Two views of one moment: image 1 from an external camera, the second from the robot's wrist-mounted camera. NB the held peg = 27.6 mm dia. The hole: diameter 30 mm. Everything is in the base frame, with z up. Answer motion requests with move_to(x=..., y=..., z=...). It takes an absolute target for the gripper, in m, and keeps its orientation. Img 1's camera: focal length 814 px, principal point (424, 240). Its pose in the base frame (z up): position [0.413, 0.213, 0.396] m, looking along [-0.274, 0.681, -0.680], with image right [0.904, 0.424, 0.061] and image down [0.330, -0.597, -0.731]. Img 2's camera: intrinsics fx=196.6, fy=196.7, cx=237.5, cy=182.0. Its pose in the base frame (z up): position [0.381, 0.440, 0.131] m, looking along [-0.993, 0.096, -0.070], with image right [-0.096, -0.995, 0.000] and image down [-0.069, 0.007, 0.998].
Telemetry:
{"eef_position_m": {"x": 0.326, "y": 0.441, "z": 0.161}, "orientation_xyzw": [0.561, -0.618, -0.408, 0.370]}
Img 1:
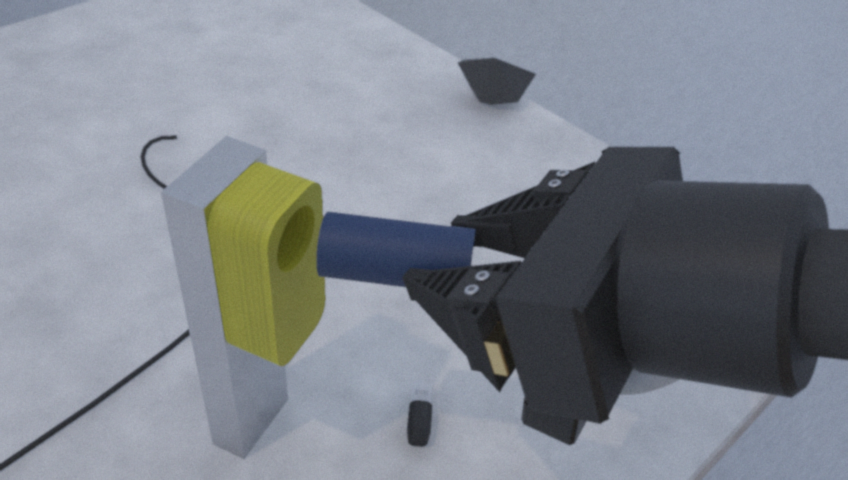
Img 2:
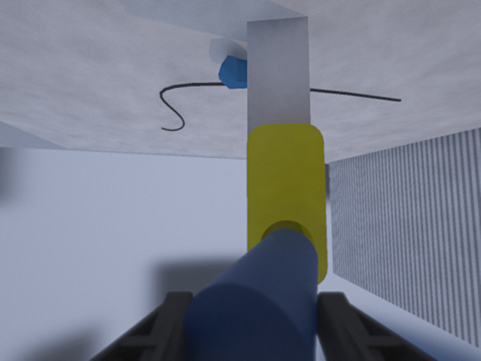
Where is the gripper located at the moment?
{"x": 0.326, "y": 0.441, "z": 0.161}
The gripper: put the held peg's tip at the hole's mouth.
move_to(x=0.314, y=0.439, z=0.160)
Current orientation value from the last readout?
[0.561, -0.618, -0.408, 0.370]
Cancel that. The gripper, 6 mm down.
move_to(x=0.326, y=0.441, z=0.155)
